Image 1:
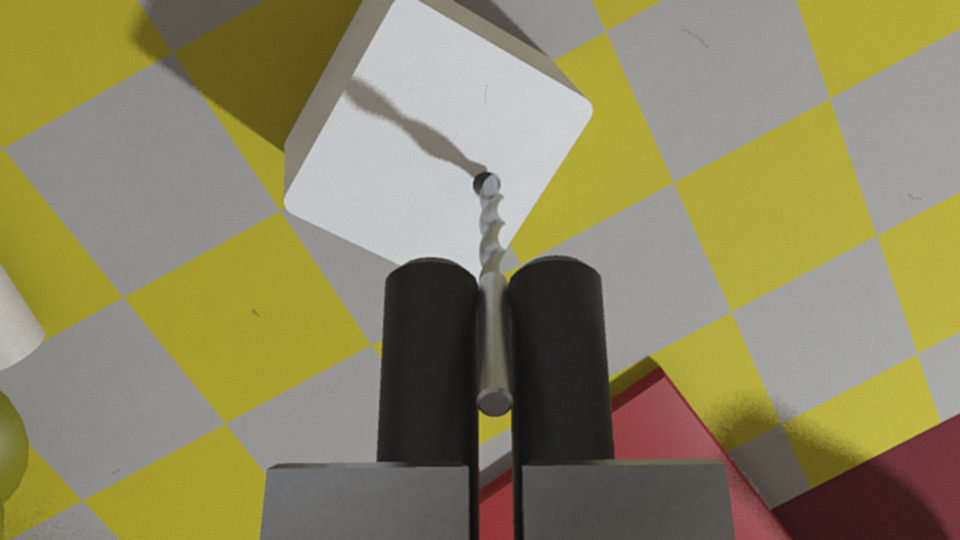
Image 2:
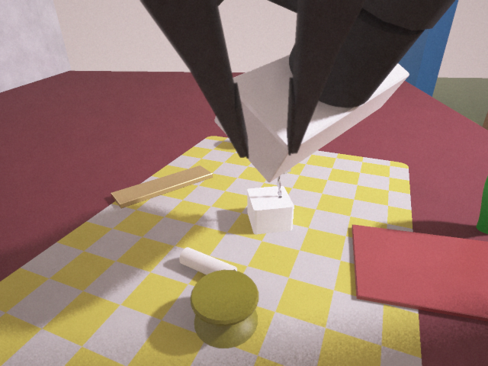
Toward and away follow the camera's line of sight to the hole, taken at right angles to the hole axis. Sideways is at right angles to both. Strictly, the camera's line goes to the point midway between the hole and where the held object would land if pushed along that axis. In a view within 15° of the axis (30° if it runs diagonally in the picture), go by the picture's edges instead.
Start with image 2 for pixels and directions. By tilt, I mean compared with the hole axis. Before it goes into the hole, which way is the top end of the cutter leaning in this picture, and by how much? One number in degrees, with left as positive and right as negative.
6.2°
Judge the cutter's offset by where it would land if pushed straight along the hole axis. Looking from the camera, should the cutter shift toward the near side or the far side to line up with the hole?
Near side
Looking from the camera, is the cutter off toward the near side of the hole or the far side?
Far side
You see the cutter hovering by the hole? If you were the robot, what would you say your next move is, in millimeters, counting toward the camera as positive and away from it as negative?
+0.8 mm
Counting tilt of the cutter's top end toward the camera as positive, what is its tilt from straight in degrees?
7.9°
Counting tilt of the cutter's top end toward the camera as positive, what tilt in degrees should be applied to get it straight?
-7.9°
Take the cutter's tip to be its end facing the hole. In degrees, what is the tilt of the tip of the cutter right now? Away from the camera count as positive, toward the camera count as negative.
+7.9°
